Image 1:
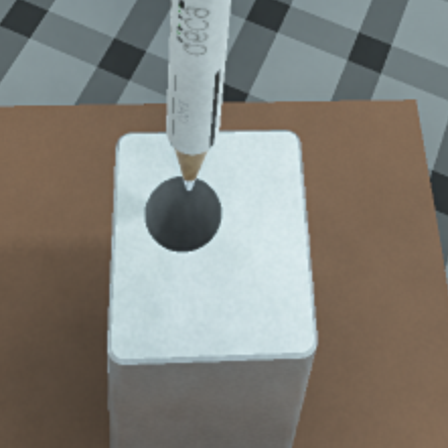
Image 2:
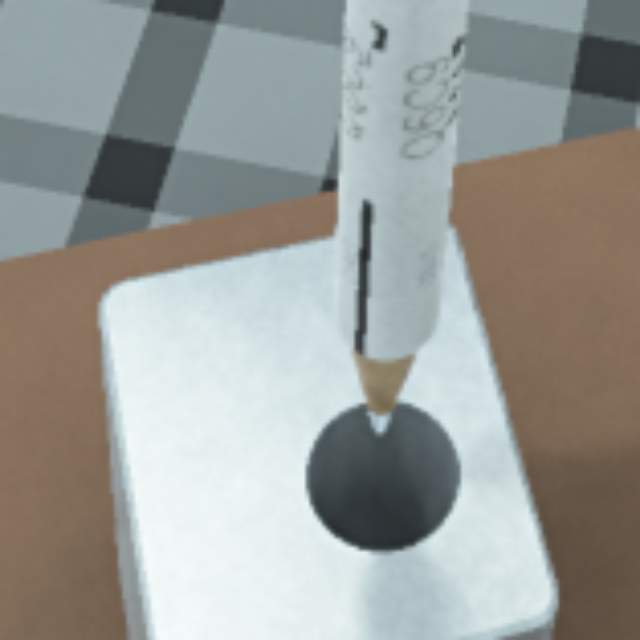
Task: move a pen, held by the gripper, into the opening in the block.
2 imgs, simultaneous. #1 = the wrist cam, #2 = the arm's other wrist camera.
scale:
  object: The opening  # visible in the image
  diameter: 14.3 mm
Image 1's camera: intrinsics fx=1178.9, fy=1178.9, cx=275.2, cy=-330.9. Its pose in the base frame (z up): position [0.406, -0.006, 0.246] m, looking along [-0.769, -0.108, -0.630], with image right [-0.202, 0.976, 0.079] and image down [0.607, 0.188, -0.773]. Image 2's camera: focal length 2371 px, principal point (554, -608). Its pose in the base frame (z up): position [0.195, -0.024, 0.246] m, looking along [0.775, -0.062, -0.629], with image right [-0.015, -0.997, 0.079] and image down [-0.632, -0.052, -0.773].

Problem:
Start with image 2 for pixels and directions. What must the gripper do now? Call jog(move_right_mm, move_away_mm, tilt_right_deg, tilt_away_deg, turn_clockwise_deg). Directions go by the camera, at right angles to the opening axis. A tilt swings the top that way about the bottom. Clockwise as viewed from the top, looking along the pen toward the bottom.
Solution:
jog(0.6, 0.3, 0, 0, 0)
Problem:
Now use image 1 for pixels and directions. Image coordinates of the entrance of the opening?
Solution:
(183, 213)
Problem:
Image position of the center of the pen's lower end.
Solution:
(188, 188)
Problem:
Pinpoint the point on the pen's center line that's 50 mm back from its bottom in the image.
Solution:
(199, 27)
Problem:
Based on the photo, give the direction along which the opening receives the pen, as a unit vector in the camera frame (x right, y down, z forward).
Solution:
[-0.08, 0.77, 0.63]
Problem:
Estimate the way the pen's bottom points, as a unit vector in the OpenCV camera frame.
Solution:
[-0.08, 0.77, 0.63]
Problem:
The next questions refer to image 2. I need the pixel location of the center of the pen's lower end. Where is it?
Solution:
(379, 428)
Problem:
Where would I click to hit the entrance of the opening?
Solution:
(383, 474)
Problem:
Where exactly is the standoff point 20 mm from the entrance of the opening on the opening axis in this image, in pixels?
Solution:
(391, 362)
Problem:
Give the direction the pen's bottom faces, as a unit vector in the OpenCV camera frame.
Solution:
[-0.08, 0.77, 0.63]
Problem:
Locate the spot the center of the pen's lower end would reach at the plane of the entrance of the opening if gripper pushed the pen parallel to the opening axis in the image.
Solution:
(376, 477)
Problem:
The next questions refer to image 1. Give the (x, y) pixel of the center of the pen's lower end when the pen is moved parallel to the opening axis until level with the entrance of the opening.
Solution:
(187, 212)
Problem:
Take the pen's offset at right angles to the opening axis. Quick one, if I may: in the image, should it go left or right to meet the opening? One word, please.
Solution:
left
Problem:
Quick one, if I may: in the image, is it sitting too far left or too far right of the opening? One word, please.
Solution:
right
